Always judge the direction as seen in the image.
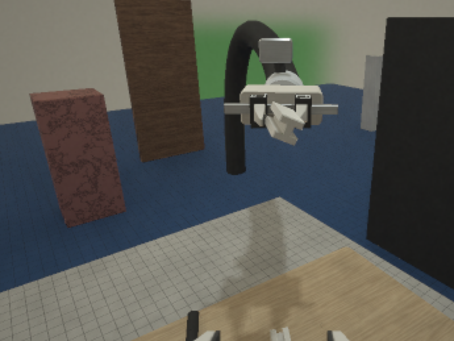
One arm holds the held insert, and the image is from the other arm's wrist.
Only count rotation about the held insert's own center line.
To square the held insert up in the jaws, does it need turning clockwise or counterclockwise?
Counterclockwise
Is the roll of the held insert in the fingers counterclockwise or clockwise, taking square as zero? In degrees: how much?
Clockwise, 25°
